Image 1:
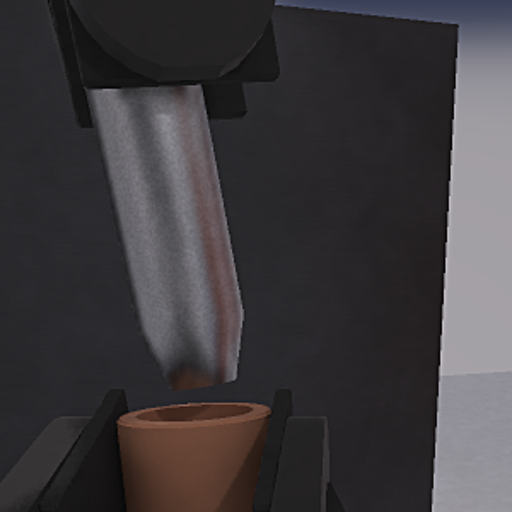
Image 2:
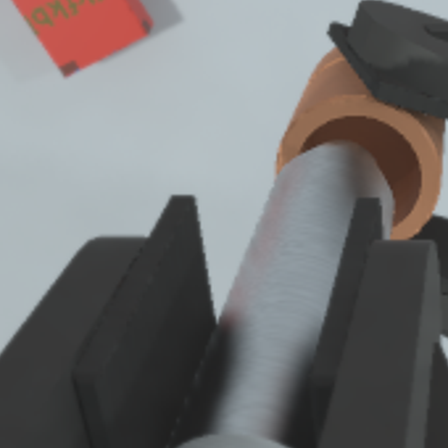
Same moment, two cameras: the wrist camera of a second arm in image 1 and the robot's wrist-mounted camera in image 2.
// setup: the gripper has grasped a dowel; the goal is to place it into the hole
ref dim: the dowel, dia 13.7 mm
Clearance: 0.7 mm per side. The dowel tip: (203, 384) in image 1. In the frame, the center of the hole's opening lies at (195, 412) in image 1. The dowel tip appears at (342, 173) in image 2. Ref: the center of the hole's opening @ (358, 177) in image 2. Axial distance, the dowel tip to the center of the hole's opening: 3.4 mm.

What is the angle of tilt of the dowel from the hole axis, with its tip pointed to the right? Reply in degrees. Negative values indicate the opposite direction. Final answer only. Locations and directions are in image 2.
1

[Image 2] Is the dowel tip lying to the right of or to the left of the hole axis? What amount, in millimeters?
left, 2 mm

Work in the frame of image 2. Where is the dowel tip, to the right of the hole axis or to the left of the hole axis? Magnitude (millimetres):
left, 2 mm

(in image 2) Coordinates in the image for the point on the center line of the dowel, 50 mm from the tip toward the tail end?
(262, 440)

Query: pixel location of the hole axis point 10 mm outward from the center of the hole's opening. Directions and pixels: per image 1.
(188, 335)

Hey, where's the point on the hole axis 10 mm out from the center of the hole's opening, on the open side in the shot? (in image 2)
(351, 207)

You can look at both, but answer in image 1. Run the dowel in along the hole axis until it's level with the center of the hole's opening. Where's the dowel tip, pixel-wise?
(206, 410)

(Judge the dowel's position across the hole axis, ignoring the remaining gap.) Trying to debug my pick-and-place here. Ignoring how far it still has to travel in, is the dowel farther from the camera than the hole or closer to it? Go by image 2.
Closer

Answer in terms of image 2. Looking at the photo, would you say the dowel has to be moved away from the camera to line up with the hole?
Yes

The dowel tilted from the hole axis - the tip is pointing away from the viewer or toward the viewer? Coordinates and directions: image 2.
toward

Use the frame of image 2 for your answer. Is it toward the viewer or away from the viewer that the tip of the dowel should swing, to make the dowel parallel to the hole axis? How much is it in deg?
away, 7 degrees

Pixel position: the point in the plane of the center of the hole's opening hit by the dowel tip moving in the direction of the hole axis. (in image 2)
(345, 164)

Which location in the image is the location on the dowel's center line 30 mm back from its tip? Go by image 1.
(155, 144)
